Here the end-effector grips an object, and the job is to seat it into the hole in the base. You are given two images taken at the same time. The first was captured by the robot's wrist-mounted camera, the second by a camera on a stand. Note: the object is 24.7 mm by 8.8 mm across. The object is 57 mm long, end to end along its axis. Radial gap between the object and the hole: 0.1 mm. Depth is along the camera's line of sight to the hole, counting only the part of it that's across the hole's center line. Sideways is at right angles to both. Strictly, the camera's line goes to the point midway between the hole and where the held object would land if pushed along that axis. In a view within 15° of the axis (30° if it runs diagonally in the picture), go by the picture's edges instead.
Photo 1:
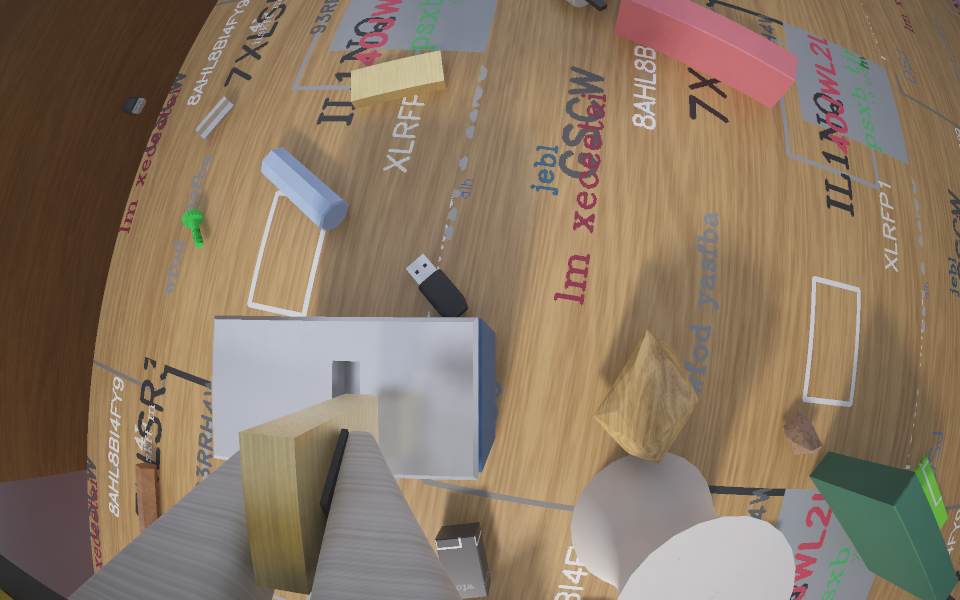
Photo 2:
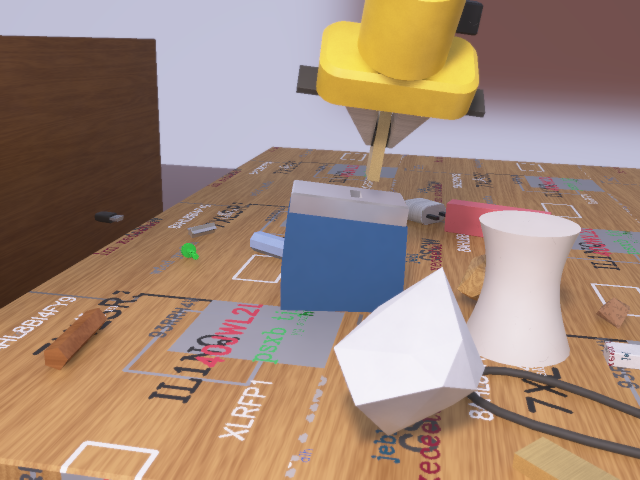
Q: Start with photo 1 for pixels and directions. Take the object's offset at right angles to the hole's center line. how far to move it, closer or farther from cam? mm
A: farther, 5.4 mm
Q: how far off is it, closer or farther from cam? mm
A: closer, 5.4 mm
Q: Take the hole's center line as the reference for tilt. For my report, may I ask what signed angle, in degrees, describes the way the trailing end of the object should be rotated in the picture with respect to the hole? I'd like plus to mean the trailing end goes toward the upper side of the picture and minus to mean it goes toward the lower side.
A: +3°
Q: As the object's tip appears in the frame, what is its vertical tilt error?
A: Tip tilted up
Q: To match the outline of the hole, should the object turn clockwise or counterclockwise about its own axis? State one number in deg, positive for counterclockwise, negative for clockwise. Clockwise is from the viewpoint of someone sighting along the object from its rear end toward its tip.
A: 0
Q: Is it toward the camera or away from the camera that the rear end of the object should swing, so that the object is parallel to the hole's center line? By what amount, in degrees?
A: away, 1 deg
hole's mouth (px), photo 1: [345, 401]
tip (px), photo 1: [362, 440]
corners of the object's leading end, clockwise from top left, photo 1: [345, 393], [377, 394], [380, 485], [348, 482]
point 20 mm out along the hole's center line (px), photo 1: [323, 407]
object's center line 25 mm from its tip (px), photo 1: [335, 463]
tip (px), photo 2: [372, 177]
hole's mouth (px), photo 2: [355, 193]
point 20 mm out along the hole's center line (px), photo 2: [359, 169]
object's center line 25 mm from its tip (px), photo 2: [377, 145]
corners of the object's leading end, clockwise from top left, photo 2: [365, 172], [376, 174], [378, 181], [367, 180]
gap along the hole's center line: 16.8 mm
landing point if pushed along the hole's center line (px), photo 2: [368, 197]
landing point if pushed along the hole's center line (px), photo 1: [376, 430]
